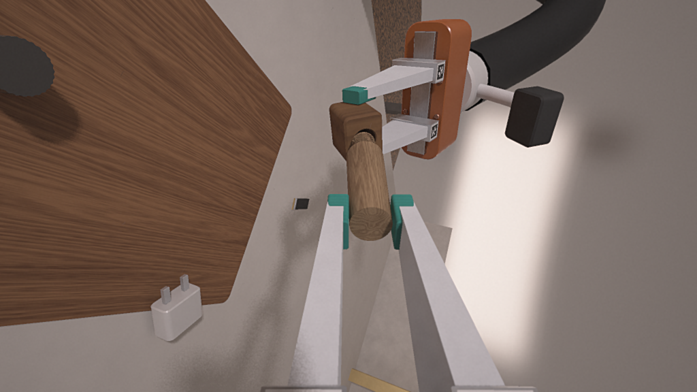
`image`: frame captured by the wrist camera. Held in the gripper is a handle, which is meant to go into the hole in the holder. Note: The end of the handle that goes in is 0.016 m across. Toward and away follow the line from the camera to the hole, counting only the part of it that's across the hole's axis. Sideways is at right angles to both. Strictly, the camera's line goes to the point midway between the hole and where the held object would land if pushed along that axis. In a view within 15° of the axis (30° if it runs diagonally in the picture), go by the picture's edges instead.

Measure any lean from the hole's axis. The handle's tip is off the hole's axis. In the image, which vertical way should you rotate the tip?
Down

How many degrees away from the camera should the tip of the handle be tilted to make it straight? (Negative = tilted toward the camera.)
-12°

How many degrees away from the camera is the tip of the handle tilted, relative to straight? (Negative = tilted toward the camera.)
12°

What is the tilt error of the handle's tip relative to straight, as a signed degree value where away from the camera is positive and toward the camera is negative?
+12°

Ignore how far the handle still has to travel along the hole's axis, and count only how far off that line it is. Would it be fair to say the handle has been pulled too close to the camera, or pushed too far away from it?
pulled

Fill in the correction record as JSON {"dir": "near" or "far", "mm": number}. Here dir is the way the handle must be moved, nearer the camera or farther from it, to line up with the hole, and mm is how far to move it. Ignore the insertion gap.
{"dir": "far", "mm": 2.7}
